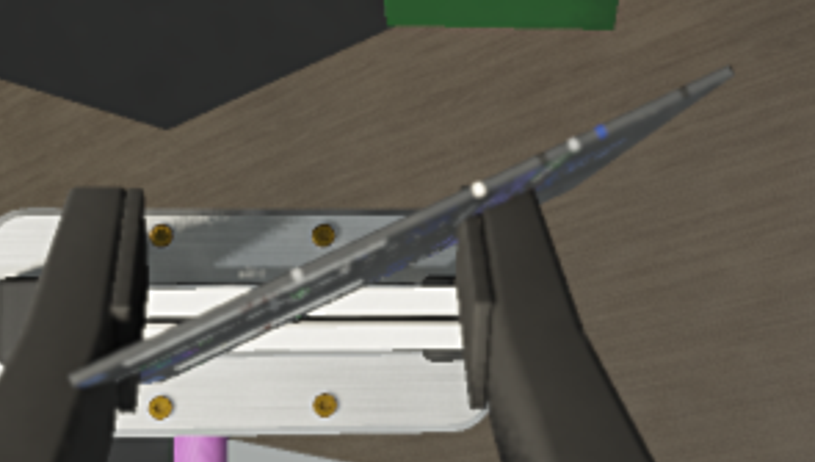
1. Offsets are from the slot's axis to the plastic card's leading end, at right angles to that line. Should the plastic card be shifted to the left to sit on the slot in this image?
Yes
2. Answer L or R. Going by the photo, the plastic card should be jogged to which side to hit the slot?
L
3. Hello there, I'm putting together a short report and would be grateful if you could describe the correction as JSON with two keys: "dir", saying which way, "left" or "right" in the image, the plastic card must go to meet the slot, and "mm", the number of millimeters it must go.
{"dir": "left", "mm": 2.5}
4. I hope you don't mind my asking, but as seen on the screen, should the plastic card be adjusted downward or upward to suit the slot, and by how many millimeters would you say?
Downward, 2.7 mm
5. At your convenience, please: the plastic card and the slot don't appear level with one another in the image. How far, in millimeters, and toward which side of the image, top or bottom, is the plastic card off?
Toward the top, 2.7 mm
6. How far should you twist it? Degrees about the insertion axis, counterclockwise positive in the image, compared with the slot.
-25
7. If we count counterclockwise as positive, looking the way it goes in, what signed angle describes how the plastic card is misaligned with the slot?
25°
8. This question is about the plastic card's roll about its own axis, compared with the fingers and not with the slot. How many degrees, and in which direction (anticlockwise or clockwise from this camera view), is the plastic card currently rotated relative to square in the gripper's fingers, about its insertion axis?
25°, anticlockwise
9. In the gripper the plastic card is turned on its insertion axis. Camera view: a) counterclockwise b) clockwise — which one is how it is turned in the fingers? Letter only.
a
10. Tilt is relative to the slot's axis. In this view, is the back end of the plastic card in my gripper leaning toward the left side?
Yes
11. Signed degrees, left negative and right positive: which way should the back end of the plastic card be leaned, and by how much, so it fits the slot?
+5°
